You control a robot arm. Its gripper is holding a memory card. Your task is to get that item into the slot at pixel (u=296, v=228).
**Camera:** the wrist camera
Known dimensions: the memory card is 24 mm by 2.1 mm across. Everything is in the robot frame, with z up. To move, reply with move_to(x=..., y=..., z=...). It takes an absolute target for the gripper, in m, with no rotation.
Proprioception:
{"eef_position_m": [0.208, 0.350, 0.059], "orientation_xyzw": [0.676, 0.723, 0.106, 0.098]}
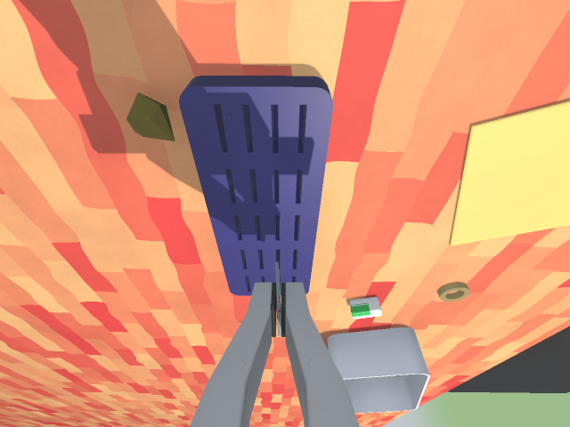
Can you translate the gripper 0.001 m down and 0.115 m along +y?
move_to(x=0.208, y=0.465, z=0.058)

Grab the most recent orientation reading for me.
[0.676, 0.723, 0.106, 0.098]
